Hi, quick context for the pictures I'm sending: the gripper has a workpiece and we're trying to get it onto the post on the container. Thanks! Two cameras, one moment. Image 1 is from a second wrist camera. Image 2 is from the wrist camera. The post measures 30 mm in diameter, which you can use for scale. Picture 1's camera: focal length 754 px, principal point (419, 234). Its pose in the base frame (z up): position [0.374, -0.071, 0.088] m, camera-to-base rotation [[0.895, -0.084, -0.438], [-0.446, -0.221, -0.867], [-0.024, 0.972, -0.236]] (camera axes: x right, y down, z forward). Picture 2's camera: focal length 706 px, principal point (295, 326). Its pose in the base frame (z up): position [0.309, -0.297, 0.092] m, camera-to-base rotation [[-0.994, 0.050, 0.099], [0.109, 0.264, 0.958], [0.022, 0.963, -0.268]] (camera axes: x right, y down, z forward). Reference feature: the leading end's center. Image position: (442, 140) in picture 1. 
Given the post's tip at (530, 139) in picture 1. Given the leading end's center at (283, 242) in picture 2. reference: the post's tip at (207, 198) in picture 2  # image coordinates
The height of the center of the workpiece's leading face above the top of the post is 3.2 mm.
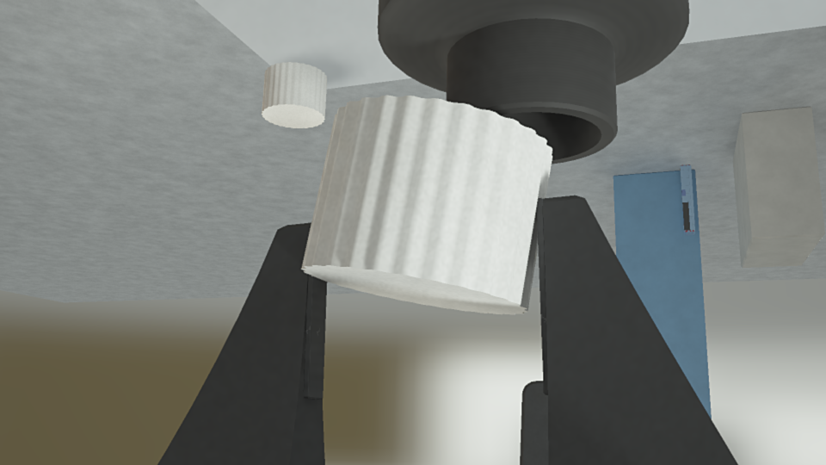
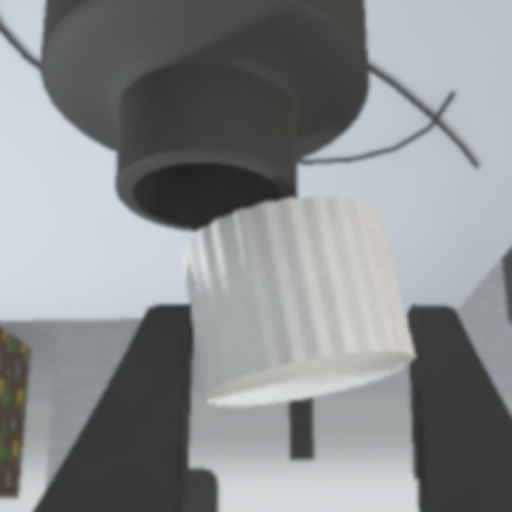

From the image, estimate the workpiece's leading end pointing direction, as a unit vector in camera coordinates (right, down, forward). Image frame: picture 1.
[0.18, -0.97, 0.19]
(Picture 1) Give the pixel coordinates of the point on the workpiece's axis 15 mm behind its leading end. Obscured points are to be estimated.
(426, 226)
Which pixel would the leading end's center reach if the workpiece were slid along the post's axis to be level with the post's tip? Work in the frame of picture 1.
(443, 122)
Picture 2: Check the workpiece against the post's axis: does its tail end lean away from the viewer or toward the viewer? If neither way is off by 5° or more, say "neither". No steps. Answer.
neither
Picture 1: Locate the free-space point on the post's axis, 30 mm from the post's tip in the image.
(532, 308)
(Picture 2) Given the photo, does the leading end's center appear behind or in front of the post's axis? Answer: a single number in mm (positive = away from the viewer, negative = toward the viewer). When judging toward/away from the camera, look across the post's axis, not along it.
11.3
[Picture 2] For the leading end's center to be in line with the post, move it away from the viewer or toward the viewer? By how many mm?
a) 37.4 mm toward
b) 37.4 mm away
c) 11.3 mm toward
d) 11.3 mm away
c
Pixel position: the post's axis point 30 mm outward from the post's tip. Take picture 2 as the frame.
(205, 375)
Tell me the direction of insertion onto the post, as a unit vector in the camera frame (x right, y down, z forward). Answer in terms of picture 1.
[0.02, -0.97, 0.24]
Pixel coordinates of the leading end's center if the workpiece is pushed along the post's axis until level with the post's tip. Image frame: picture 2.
(282, 226)
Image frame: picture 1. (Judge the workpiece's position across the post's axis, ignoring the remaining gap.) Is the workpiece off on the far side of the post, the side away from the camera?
No
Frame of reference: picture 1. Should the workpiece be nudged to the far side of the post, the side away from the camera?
Yes
